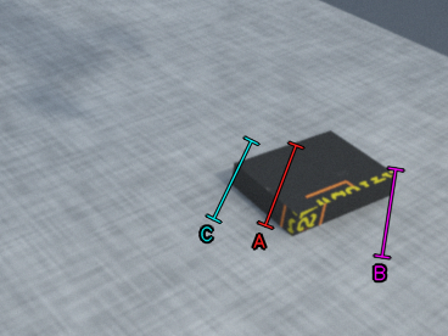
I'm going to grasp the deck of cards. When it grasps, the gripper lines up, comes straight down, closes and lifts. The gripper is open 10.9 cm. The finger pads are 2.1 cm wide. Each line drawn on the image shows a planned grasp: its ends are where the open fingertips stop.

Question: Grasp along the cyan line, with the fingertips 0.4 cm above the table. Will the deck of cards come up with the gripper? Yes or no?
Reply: No
